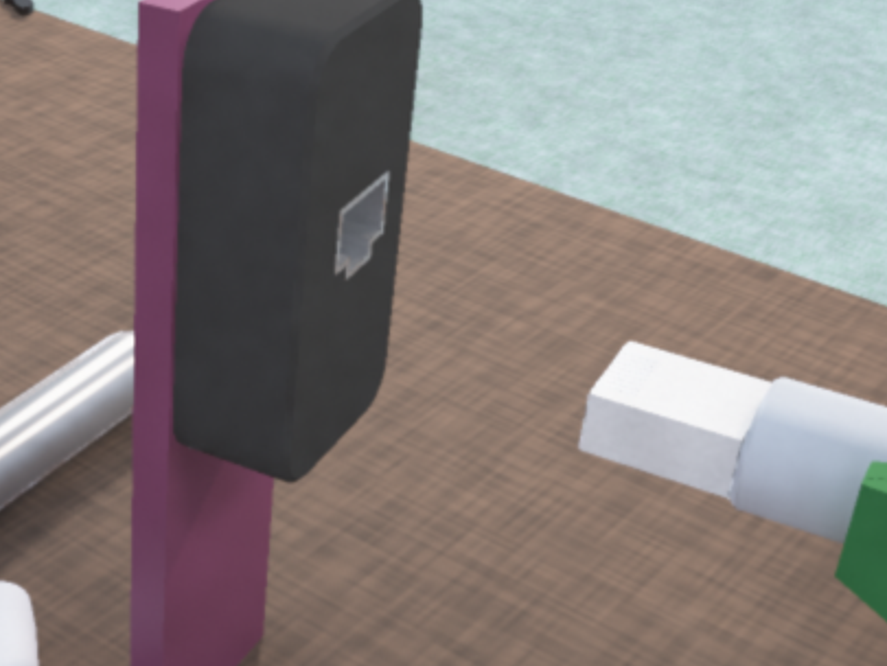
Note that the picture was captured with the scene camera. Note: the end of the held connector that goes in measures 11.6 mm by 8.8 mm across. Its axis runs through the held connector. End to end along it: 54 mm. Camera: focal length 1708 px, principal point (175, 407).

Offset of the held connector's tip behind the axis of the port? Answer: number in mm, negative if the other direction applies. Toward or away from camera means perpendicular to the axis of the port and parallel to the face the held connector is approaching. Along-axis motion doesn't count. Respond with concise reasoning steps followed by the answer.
Leading end at (602, 394), port at (362, 222)
Gap along the axis ≈ 41.5 mm
Pushed straight in, it lands at (238, 282)
Its miss has a component of 100.3 px toward the viewer
Scale that way ≈ 3.26 px/mm
Offset = 100.3 / 3.26 = 30.8 mm
Answer: -30.8
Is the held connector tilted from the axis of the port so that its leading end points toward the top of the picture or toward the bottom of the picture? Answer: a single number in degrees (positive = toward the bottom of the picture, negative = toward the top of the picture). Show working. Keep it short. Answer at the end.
Leading end at (602, 394)
20 mm back along its center line: (806, 457)
If it were straight, that would be at (806, 456)
The difference has a component of 0.2 px toward the bottom of the picture
At about 10.63 px/mm, that's 0.2 / 10.63 = 0.0 mm
Its rear end leans asin(0.0 / 20) = 0° that way
Answer: 0
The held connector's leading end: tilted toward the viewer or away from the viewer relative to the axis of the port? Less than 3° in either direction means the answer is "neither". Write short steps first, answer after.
Leading end at (602, 394)
20 mm back along its center line: (806, 457)
If it were straight, that would be at (806, 456)
The difference has a component of 0.0 px away from the viewer
At about 1.09 px/mm, that's 0.0 / 1.09 = 0.0 mm
Its rear end leans asin(0.0 / 20) = 0° that way
Answer: neither
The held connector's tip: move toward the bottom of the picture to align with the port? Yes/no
No
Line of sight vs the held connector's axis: 78°
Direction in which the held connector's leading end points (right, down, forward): [-0.86, -0.30, 0.42]
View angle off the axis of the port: 69°
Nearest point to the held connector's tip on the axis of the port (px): (687, 313)
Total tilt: 0°
